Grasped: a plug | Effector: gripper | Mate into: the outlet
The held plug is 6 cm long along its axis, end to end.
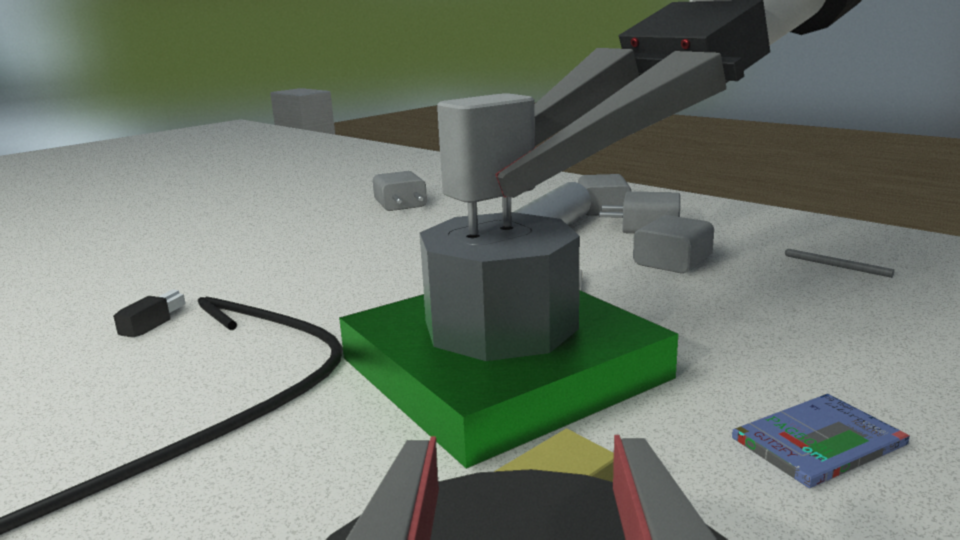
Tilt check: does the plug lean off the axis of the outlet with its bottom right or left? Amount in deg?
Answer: 0°
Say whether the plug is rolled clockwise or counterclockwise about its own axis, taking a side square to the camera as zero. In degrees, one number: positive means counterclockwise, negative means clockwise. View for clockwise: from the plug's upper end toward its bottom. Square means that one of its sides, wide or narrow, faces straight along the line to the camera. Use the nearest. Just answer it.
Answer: +34
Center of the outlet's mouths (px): (490, 232)
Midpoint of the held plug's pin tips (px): (490, 230)
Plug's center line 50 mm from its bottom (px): (486, 121)
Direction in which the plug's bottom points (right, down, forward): [0.04, 0.94, 0.35]
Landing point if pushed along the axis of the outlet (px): (490, 232)
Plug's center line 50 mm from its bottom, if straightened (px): (486, 121)
